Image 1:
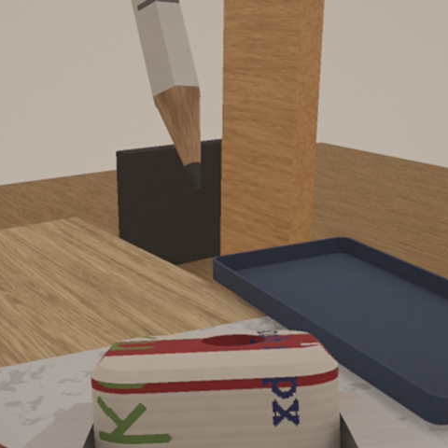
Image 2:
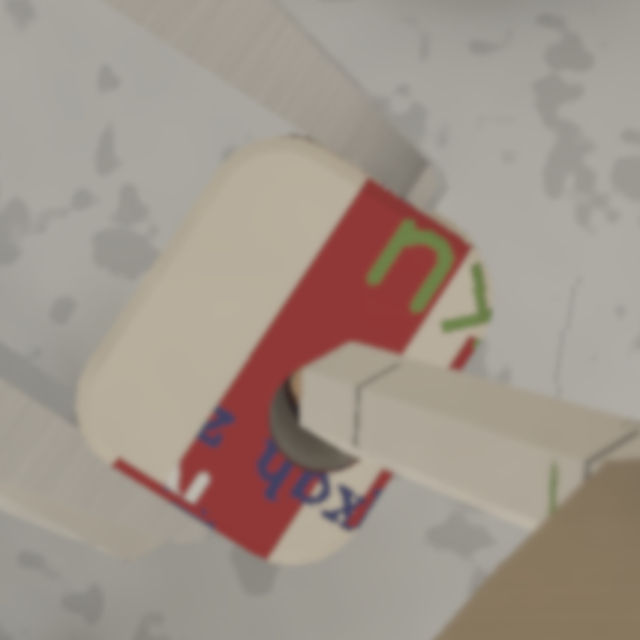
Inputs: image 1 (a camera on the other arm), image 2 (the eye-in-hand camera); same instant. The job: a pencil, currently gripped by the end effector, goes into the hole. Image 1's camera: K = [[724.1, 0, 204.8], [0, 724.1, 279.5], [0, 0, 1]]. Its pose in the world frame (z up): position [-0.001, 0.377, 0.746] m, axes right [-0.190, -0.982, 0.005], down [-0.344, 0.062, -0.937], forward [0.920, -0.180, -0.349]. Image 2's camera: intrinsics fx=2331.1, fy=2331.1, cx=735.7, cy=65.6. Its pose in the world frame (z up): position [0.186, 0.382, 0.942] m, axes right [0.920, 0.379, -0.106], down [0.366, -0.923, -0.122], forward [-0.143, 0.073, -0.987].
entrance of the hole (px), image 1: (233, 339)
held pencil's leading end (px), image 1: (198, 188)
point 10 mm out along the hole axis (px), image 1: (231, 288)
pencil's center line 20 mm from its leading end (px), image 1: (174, 86)
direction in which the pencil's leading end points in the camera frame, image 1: [0.22, 0.96, -0.17]
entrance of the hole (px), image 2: (324, 418)
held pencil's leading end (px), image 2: (294, 378)
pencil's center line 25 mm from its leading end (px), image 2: (371, 404)
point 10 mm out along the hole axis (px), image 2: (321, 430)
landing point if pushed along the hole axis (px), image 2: (307, 349)
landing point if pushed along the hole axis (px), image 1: (205, 346)
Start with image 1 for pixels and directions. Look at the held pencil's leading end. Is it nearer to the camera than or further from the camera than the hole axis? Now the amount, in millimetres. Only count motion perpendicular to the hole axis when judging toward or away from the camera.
nearer, 6 mm
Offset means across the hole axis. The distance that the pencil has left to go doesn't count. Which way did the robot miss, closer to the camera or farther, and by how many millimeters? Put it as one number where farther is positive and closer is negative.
-6 mm
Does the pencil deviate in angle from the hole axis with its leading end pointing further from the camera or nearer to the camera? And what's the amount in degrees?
nearer, 15°
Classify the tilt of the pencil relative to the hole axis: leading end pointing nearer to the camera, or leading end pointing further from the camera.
nearer
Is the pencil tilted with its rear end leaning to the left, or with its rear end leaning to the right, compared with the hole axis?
left
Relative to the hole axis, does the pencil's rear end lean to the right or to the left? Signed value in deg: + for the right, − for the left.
-10
